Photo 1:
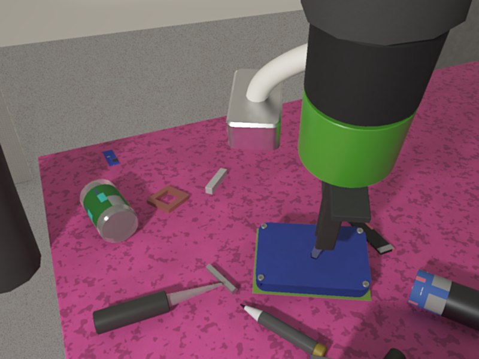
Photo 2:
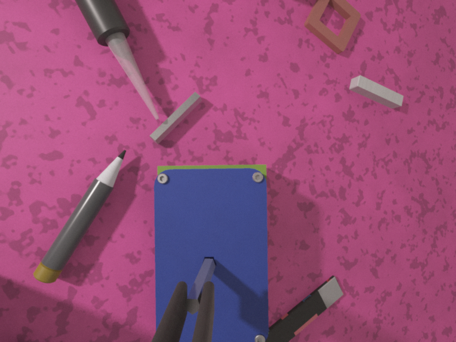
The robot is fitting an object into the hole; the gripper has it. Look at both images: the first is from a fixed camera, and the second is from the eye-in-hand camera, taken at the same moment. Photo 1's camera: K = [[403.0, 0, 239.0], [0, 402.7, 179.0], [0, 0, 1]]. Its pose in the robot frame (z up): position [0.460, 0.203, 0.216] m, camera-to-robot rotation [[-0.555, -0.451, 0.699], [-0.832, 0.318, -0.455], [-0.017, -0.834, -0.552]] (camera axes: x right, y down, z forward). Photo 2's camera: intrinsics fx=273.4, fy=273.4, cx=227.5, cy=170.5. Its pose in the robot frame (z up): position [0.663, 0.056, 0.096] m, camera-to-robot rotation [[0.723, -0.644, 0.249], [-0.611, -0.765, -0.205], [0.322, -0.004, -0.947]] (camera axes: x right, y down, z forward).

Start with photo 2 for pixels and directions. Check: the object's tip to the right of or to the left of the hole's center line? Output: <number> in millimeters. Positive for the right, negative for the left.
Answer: -0.1

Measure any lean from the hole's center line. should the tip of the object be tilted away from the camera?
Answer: yes

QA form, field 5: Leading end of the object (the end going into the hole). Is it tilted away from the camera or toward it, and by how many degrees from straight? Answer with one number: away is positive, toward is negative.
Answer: -6.5°

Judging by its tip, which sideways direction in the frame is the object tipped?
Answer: Right

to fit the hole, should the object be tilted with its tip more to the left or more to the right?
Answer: left
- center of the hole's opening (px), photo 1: (314,255)
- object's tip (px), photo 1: (315,254)
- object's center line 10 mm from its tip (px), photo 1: (317,250)
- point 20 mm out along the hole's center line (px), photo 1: (317,245)
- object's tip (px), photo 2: (209,264)
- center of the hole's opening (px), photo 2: (209,263)
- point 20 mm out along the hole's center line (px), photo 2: (206,276)
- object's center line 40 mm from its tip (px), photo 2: (193,302)
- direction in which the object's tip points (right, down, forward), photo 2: [0.10, -0.09, 0.99]
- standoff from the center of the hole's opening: 1.5 mm
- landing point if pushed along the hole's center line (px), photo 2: (209,263)
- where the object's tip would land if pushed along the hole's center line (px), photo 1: (314,255)

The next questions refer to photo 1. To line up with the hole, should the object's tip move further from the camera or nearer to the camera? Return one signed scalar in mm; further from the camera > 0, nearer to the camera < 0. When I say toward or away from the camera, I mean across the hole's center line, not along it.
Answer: 0.1
